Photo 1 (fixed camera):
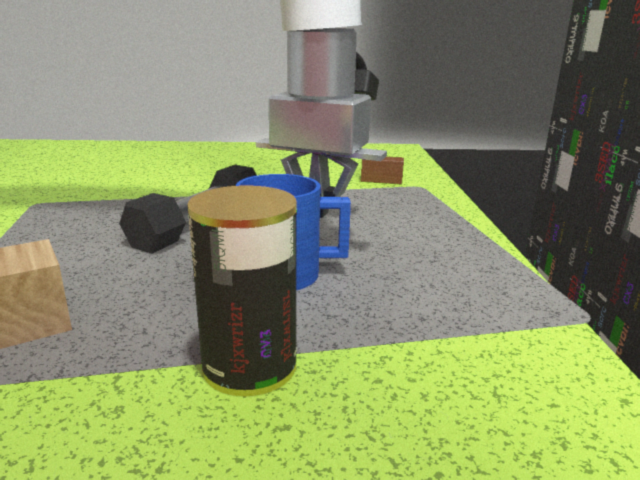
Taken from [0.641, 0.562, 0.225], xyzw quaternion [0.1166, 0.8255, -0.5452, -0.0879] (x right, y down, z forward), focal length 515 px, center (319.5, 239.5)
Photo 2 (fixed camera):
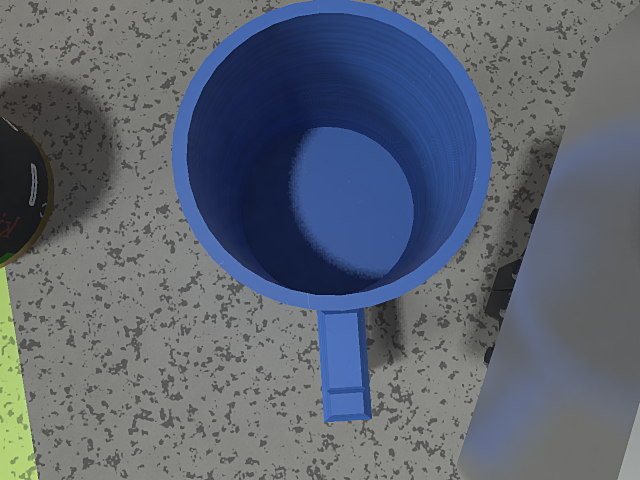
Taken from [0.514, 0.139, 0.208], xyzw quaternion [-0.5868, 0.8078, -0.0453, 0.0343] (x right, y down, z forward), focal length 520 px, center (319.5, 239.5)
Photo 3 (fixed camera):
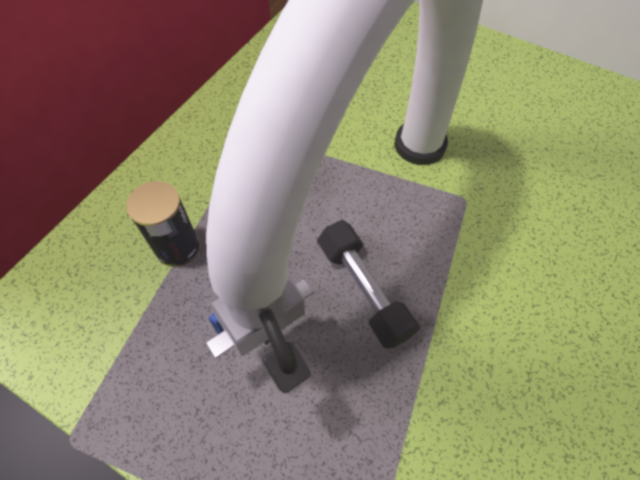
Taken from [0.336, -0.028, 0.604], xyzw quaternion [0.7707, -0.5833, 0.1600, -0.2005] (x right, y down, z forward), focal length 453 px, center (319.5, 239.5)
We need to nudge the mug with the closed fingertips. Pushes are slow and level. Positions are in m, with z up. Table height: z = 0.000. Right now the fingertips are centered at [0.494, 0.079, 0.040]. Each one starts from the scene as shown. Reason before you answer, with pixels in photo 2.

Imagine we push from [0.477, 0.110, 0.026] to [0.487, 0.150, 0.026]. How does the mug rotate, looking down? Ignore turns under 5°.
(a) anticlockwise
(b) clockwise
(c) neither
Center of mass: [329, 211]
Path: [436, 376] to [315, 384]
Looking along the push, its line passes 0.057 m left of the center of mass.
Pushing on the left turns it clockwise.
Answer: b

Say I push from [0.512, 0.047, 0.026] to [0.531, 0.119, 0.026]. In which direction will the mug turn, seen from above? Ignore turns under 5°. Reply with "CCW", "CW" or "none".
Center of mass: [329, 211]
Path: [570, 222] to [361, 236]
Looking along the push, its line passes 0.008 m left of the center of mass.
Pushing on the left turns it clockwise.
Answer: CW
